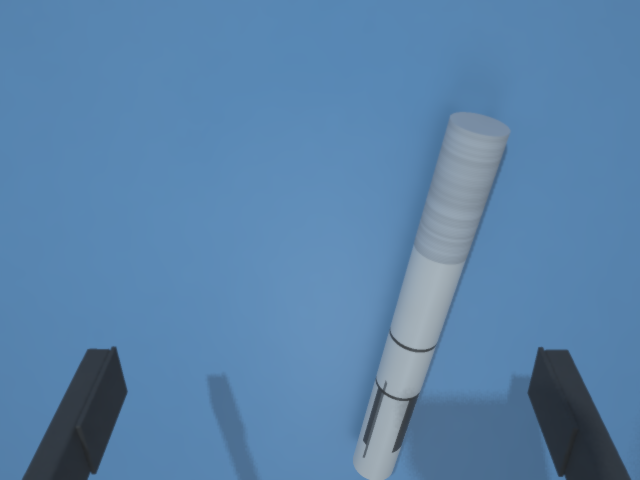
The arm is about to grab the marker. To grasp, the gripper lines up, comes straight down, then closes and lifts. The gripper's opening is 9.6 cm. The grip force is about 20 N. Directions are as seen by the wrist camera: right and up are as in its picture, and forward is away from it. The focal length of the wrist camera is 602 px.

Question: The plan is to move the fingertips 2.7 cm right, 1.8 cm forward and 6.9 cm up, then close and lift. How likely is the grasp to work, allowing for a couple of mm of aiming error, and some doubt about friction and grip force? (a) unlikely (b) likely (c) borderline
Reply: a

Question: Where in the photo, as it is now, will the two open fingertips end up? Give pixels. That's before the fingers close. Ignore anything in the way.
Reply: [246, 94] and [612, 91]
